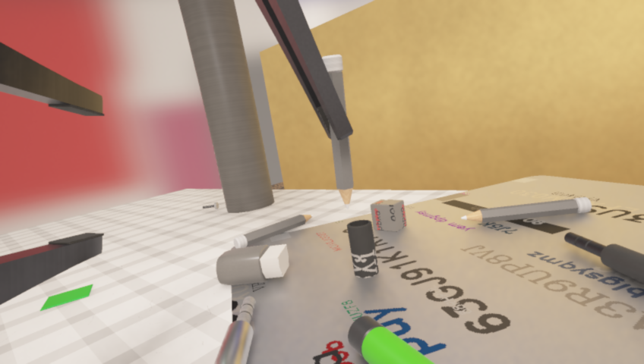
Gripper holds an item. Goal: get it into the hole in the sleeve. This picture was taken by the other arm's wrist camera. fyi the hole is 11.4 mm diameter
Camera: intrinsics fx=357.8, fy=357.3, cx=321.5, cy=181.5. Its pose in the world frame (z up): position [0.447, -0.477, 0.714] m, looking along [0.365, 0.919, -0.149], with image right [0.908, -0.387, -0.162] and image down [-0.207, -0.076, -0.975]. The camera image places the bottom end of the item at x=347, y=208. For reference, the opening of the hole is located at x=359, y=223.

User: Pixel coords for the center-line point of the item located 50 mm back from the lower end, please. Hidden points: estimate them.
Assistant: x=338, y=124
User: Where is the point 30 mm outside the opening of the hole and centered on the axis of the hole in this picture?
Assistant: x=351, y=173
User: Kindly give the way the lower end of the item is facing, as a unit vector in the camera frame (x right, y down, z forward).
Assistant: [0.12, 0.95, 0.29]
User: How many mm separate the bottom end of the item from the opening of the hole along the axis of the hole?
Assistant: 9.2 mm
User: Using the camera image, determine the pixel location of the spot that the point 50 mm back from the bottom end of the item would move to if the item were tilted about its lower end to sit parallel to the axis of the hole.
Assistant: x=334, y=124
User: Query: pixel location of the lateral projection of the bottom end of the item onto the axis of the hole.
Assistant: x=356, y=208
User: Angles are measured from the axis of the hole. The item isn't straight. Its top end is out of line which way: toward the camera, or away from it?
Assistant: toward
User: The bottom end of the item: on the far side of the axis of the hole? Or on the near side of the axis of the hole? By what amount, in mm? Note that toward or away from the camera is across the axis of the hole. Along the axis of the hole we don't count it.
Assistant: Far side, 1.6 mm
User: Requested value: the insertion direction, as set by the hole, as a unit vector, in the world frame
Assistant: [0.00, 0.00, -1.00]
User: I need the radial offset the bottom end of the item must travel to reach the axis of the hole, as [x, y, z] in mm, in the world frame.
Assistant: [4.1, -3.8, 0.0]
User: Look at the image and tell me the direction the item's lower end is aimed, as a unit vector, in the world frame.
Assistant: [0.02, 0.15, -0.99]
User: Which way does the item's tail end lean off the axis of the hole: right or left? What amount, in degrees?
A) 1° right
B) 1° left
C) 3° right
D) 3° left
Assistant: C
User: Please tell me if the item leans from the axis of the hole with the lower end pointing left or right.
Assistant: Left
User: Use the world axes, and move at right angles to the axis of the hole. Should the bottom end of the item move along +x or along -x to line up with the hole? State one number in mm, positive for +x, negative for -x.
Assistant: 4.1
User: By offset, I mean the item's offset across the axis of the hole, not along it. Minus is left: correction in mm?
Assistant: 5.3 mm
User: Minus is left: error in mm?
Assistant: -5.3 mm
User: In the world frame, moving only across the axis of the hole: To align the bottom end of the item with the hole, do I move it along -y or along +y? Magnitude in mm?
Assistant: -y, 3.8 mm
